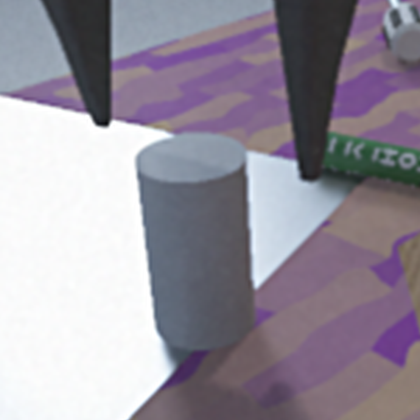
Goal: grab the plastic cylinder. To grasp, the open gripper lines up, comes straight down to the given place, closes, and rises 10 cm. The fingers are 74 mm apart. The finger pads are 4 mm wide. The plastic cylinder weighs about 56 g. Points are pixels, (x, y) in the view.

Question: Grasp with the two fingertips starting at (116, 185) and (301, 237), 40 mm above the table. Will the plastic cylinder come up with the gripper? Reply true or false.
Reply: true
